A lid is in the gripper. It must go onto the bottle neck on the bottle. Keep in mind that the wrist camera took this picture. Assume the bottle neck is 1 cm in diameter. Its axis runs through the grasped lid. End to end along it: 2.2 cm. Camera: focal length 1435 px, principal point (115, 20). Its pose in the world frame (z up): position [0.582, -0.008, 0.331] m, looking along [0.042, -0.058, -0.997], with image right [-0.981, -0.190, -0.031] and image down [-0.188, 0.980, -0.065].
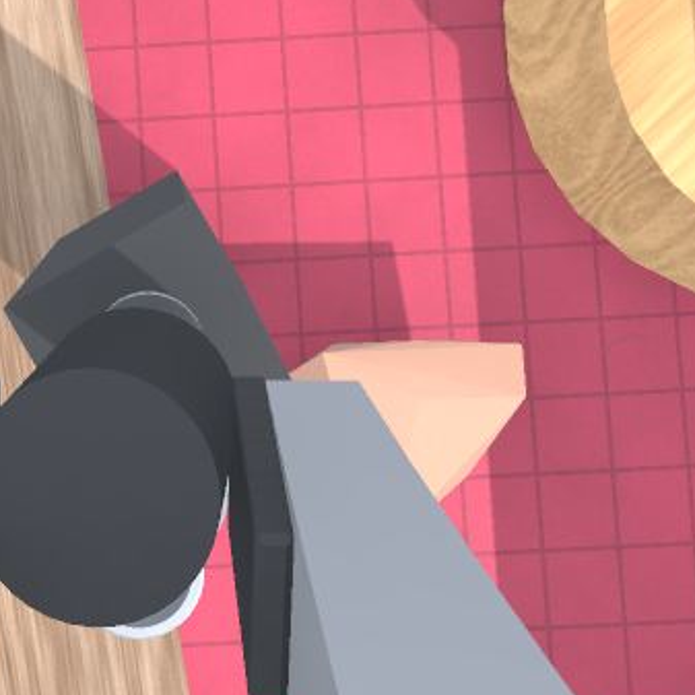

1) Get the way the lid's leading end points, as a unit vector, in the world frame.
[-0.09, -0.04, -0.99]
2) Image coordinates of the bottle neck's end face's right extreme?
(204, 572)
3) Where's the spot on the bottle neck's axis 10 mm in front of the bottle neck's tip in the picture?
(135, 618)
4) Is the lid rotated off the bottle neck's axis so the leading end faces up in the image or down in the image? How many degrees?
2 degrees up
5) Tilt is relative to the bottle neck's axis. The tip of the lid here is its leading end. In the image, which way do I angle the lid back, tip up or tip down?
Tip down
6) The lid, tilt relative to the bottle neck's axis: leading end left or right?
right
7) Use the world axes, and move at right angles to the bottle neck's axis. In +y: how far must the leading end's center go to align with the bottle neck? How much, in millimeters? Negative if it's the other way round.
+13.1
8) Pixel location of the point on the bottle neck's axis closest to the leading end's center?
(136, 599)
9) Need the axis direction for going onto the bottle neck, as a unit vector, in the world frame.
[0.00, 0.00, -1.00]
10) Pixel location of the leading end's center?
(137, 408)
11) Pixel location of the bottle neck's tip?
(137, 572)
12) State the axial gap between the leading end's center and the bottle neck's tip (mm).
6.0
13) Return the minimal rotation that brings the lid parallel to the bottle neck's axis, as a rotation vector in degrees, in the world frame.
[3, -5, 0]
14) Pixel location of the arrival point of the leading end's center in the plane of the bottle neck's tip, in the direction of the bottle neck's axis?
(138, 392)
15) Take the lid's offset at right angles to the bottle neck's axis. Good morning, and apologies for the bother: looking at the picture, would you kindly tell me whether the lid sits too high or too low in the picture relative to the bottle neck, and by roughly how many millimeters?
Too high, by 13.3 mm
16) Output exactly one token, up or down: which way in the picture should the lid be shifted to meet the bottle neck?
down
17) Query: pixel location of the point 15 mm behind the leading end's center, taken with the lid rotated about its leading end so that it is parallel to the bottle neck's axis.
(133, 458)
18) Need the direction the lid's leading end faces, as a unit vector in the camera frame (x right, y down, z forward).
[0.13, 0.04, 0.99]
